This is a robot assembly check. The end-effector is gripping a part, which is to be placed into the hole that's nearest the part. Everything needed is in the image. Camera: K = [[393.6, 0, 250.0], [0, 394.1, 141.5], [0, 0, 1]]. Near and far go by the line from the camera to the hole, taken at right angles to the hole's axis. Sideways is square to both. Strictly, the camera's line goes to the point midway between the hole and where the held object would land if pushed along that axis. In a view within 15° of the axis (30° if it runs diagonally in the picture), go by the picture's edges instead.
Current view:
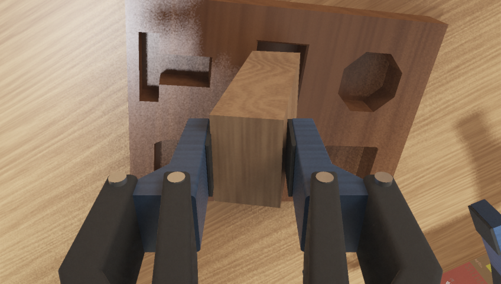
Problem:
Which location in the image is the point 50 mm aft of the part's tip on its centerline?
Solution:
[259, 126]
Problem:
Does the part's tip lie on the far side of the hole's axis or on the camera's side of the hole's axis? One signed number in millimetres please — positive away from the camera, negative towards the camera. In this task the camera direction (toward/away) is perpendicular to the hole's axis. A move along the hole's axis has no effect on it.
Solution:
-2.5
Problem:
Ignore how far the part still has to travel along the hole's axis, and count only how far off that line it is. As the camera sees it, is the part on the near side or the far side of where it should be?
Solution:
the near side
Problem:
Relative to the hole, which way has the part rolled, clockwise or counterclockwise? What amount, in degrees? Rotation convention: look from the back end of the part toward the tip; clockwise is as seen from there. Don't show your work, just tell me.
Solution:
counterclockwise, 7 degrees
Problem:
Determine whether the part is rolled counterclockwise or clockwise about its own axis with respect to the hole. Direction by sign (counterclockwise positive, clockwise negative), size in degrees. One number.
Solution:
+7
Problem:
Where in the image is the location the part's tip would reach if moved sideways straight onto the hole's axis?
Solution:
[282, 85]
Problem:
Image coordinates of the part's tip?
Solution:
[275, 84]
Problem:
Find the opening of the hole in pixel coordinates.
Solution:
[277, 77]
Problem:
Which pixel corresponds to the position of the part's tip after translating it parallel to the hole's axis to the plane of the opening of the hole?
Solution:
[270, 76]
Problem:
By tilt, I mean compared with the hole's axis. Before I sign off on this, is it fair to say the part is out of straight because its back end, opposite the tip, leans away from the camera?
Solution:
No
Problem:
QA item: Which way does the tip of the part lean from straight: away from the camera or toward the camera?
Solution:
The tip leans 12° away from the camera.
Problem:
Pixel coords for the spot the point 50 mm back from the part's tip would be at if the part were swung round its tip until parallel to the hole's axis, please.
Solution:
[300, 131]
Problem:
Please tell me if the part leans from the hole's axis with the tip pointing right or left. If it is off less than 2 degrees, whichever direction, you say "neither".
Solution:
right
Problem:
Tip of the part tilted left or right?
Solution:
Right
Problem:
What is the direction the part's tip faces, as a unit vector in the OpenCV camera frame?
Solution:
[0.17, -0.45, 0.87]
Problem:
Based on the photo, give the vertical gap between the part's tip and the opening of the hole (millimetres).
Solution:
11.5 mm
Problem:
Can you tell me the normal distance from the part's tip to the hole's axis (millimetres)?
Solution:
3.7 mm
